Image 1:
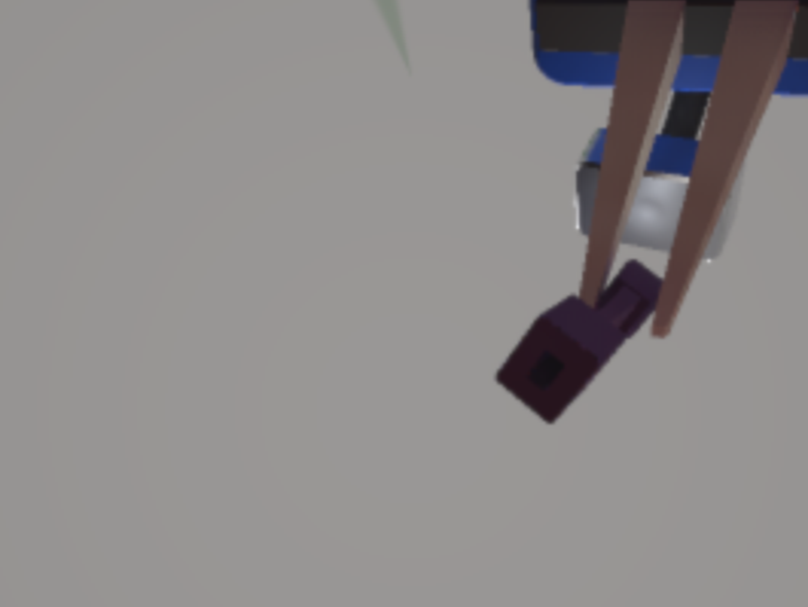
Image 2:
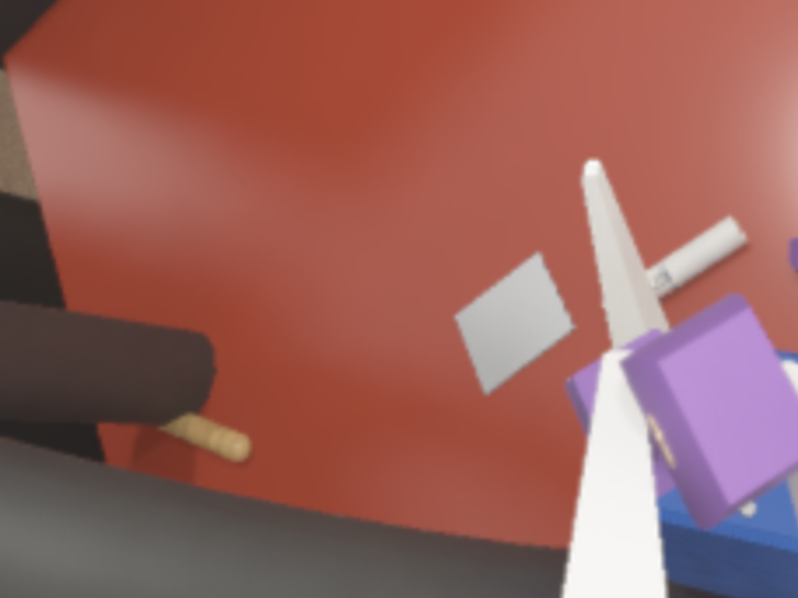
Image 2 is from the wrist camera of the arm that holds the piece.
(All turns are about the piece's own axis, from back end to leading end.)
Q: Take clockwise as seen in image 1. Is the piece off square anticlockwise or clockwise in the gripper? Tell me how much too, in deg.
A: Clockwise, 29°
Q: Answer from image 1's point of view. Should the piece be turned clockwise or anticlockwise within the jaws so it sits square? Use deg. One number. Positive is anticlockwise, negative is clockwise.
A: +29
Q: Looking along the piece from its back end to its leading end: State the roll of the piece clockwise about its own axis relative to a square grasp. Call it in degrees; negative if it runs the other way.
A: -29
